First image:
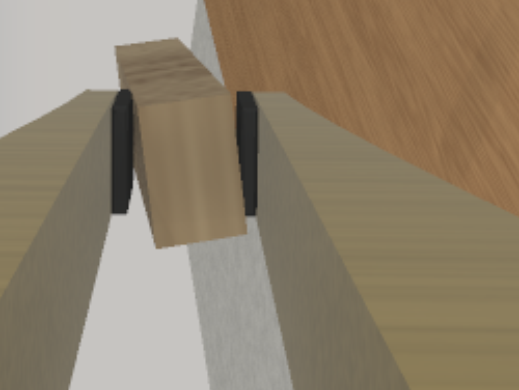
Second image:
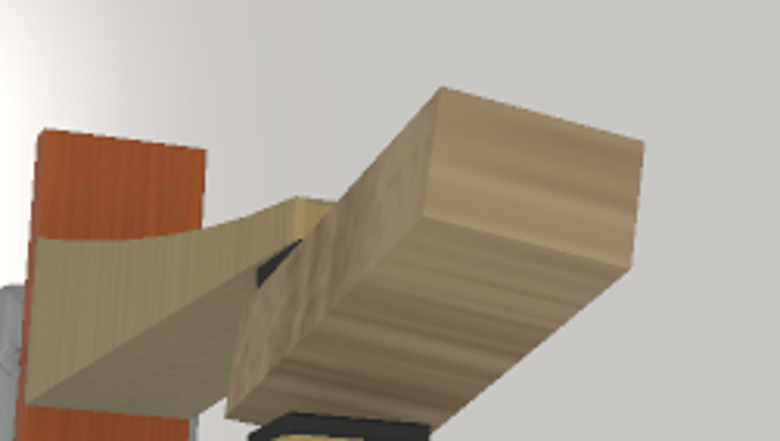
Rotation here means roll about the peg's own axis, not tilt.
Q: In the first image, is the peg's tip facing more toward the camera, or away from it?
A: Away

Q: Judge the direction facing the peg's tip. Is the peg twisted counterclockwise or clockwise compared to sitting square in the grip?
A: Clockwise

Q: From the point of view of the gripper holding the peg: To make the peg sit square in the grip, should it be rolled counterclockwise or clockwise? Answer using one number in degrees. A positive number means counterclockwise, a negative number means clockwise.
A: -8
